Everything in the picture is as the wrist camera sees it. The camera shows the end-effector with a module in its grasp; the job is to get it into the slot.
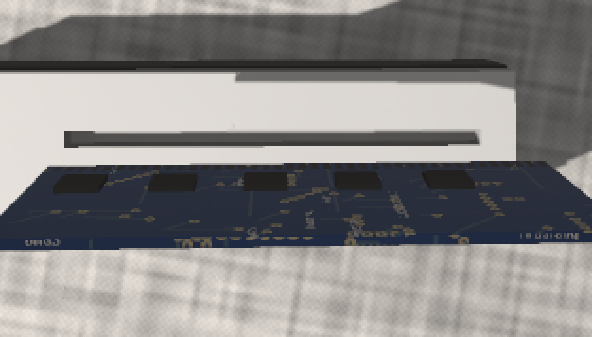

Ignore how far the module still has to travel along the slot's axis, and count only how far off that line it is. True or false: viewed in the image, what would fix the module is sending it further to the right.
False

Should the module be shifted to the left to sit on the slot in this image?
Yes

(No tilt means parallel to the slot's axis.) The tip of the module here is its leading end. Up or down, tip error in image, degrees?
Up 4°

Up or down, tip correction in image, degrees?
Down 4°
